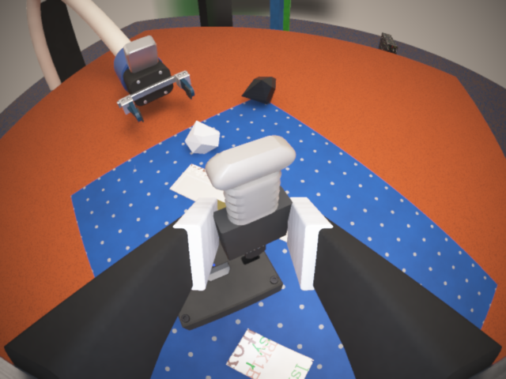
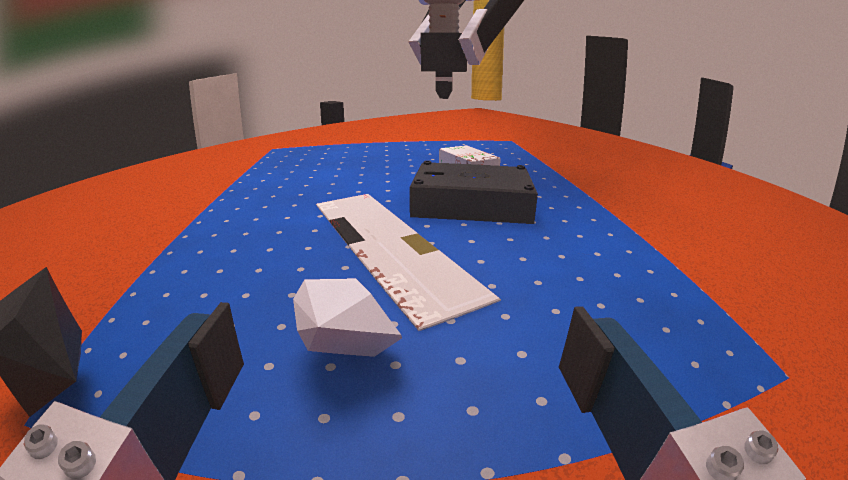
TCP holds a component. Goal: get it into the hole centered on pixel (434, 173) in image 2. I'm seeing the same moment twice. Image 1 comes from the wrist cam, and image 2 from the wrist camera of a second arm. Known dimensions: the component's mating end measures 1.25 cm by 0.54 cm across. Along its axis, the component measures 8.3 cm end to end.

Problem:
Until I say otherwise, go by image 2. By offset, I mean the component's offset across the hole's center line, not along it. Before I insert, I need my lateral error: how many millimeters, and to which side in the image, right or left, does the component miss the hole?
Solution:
6.8 mm, right

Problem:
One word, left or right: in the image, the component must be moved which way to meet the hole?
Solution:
left

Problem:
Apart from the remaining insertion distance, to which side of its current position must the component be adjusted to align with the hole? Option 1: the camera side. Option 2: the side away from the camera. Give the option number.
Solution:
1

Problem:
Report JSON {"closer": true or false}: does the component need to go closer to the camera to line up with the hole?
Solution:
{"closer": true}
